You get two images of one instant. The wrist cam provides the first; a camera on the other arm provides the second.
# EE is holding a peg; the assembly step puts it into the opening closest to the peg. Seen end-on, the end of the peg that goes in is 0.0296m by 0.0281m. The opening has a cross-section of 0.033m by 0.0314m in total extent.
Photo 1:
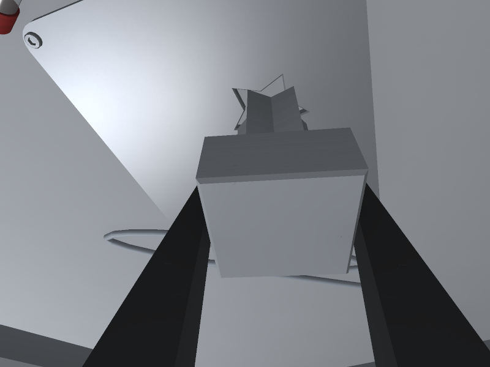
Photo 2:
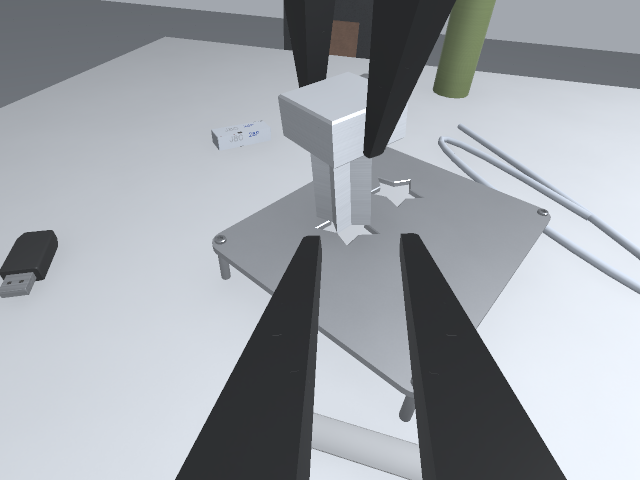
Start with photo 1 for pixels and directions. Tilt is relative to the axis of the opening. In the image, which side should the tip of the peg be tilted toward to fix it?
Right
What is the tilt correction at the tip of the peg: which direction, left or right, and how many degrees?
Right, 2°
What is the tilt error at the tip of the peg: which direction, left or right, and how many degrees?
Left, 2°
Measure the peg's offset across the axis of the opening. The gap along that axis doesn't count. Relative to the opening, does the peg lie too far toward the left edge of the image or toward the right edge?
It lies too far toward the right edge.
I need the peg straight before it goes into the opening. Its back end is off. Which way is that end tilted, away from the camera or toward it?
Toward the camera.
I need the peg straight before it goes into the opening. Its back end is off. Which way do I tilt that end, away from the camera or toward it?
Away from the camera.
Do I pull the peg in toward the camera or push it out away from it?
Push it out away from the camera, 0.8 mm.
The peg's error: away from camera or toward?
Toward the camera.
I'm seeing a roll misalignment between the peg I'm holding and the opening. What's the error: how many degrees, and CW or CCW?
14° CW
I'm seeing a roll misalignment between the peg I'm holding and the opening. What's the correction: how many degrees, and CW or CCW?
14° CCW
